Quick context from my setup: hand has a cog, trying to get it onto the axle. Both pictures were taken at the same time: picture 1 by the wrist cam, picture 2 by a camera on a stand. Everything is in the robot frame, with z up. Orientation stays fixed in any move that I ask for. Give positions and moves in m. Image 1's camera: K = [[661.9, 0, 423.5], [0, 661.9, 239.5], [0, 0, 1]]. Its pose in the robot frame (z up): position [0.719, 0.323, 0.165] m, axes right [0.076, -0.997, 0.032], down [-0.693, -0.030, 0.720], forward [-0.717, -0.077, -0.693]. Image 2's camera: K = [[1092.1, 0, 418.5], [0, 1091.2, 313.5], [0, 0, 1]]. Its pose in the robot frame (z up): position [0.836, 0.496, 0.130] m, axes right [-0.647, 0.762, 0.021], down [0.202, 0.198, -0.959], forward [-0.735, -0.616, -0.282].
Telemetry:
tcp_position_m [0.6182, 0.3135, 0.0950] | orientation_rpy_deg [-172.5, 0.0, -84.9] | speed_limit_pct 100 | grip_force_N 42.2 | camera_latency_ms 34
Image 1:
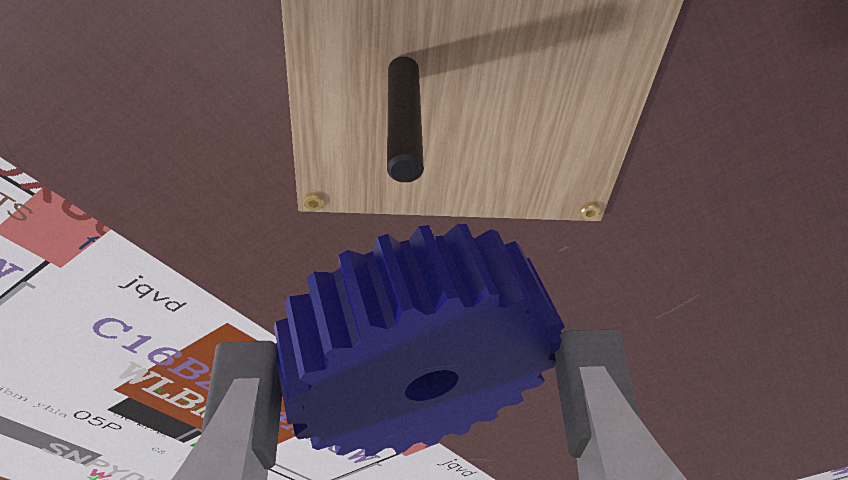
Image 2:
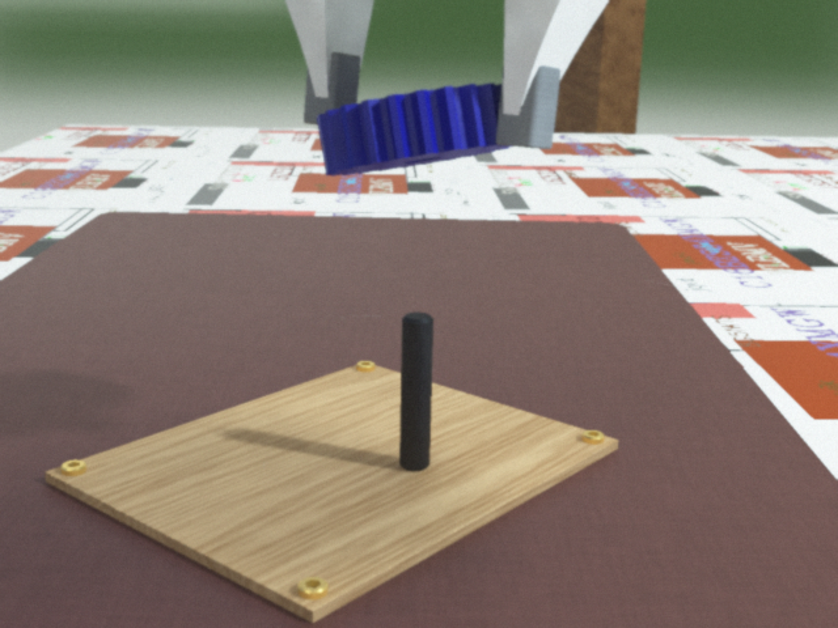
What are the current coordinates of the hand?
[0.6182, 0.3135, 0.0950]
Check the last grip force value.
42.2 N
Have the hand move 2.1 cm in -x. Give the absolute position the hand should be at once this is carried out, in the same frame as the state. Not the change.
[0.5972, 0.3135, 0.0950]
